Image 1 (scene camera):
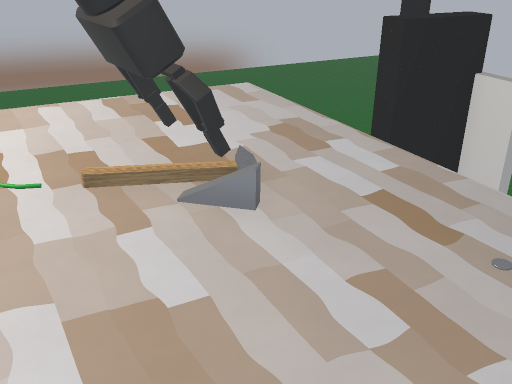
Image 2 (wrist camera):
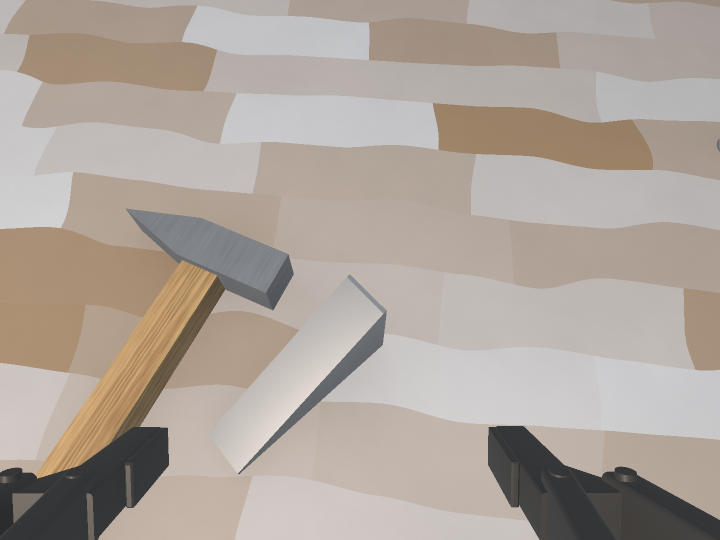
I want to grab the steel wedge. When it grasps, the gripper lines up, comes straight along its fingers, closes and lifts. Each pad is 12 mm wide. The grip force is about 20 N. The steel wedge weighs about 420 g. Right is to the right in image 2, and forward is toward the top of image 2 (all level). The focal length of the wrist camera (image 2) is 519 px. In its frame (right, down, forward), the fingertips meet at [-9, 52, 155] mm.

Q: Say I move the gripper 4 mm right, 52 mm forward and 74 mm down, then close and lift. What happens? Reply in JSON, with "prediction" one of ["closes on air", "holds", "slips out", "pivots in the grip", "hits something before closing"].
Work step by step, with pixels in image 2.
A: Open fingertips: [247, 350] and [449, 349]
Their height above the table: 15 mm
Way in: clear.
The fingers overlap it by 22 mm from their tips.
Width at the pads: 40 mm
Once gripped, the pads press on it head-on.
Weight: about 420 g
Center of mass: [317, 361]
The pads can hold that.
Answer: {"prediction": "holds"}
